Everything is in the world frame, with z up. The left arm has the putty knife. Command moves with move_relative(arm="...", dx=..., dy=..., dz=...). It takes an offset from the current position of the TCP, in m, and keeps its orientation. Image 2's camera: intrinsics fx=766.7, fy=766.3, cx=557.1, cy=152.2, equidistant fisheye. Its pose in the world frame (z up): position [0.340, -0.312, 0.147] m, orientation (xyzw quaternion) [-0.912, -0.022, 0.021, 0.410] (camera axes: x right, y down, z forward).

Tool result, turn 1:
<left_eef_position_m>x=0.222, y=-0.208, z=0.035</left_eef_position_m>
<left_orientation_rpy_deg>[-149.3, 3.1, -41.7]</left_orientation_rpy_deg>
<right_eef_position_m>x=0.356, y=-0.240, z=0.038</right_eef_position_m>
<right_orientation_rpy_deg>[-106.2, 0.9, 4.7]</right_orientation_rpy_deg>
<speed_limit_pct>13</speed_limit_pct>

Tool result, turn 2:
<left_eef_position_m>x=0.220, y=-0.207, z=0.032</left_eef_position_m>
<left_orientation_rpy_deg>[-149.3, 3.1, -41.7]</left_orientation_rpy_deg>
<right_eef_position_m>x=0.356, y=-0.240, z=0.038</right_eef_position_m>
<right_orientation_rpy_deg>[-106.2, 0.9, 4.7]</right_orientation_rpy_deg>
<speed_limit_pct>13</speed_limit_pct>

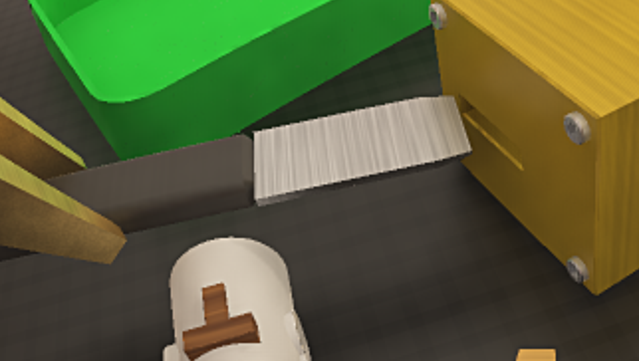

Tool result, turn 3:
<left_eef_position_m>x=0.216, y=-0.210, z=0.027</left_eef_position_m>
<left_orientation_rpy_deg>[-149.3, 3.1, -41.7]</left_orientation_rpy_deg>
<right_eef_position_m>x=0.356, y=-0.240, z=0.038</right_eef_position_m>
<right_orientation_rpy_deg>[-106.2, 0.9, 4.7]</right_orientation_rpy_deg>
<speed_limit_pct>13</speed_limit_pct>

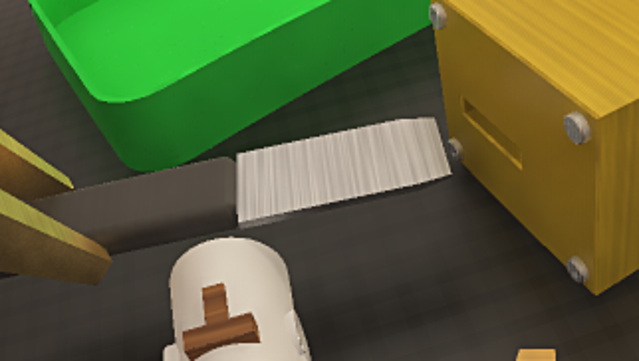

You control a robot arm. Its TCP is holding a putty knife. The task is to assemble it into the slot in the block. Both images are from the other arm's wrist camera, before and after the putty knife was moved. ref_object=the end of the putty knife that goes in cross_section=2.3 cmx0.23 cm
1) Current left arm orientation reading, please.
[-149.3, 3.1, -41.7]
